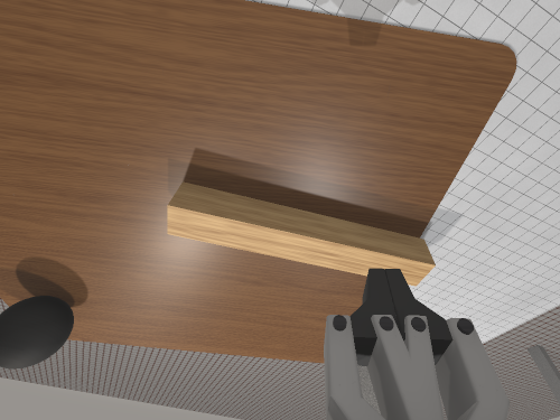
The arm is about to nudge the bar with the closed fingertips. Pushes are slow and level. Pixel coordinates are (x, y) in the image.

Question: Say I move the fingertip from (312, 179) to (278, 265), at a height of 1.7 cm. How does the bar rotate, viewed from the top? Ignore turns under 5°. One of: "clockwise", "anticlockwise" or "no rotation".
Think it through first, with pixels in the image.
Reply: In the image, it goes mostly down.
The center of mass is at (305, 236).
The push's line passes left of the center of mass.
Pushing down, left of the center of mass, turns it counterclockwise.
Answer: anticlockwise
